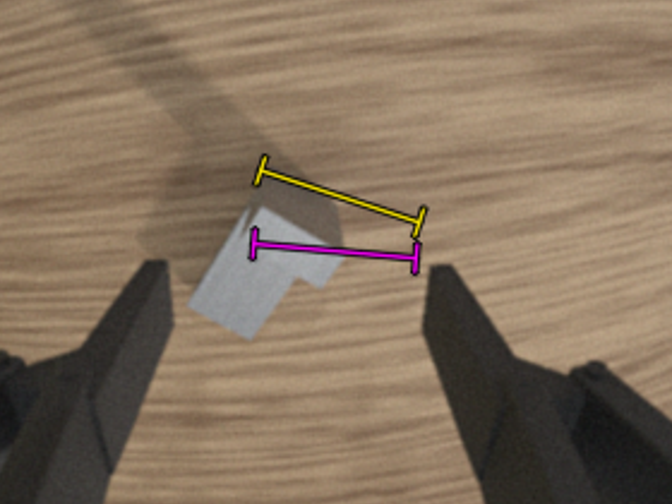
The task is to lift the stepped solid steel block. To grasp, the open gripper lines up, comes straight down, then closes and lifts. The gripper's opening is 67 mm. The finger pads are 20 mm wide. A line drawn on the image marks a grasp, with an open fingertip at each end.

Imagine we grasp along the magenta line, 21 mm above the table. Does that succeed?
No
